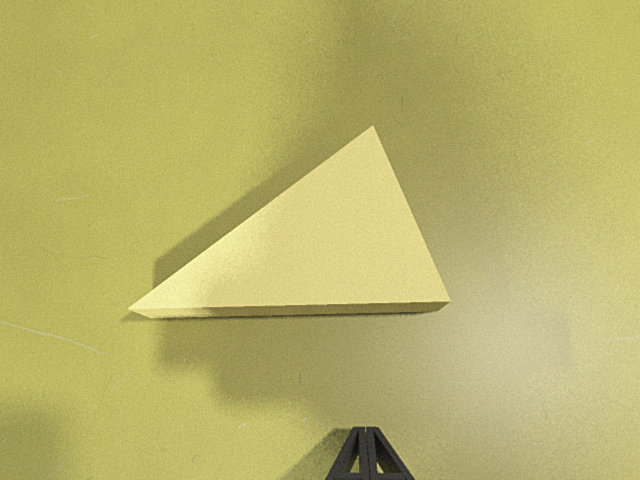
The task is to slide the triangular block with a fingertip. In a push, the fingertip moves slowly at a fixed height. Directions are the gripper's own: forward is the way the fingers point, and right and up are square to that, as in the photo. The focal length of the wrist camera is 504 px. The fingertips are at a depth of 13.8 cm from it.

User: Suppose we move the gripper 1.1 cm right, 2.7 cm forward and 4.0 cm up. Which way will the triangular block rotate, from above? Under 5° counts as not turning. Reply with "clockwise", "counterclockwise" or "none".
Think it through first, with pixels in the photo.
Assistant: The push goes from [365, 439] to [398, 269].
In the photo, it goes mostly up.
The center of mass is at [319, 249].
The push's line passes right of the center of mass.
Pushing up, right of the center of mass, turns it counterclockwise.
Answer: counterclockwise
